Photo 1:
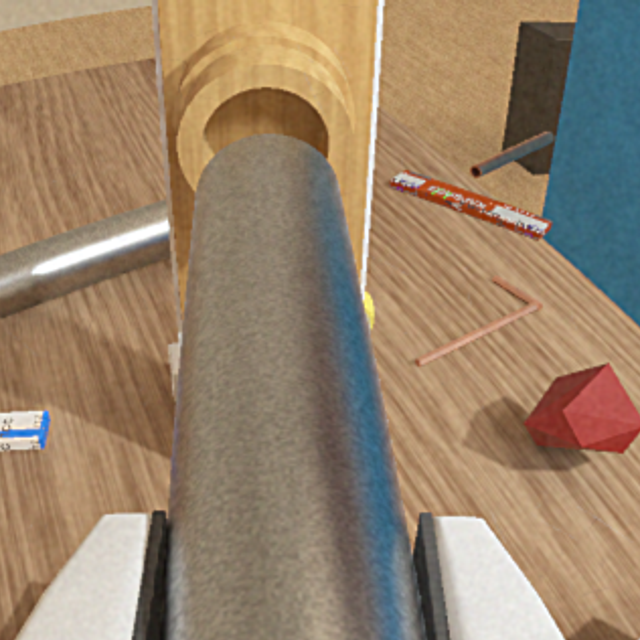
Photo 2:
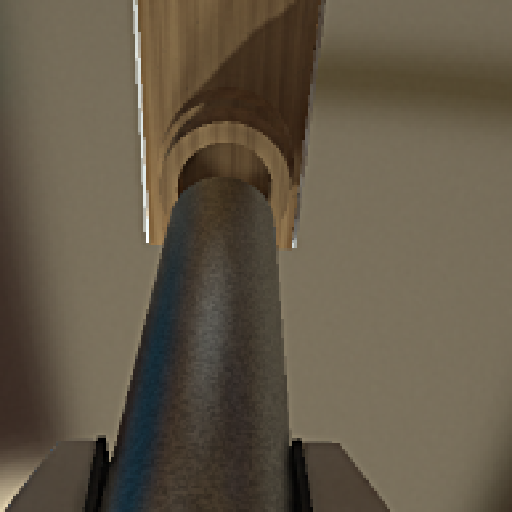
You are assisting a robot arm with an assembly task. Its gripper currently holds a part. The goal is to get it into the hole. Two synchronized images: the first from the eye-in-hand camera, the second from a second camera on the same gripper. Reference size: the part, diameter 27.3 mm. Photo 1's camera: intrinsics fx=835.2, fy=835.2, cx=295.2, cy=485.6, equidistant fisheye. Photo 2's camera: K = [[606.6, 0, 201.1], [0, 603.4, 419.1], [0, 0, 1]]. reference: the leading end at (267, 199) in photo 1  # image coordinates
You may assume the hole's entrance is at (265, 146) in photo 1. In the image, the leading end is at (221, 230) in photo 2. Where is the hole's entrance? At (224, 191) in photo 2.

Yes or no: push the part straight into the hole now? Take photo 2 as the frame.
Yes. It's lined up and straight, so slide it straight in.
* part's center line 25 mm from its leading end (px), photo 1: (271, 267)
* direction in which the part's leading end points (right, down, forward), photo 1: [-0.05, -0.73, 0.69]
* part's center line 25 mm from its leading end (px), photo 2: (217, 277)
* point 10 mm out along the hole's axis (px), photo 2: (223, 205)
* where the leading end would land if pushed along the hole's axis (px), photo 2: (224, 191)
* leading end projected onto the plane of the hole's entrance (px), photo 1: (265, 146)
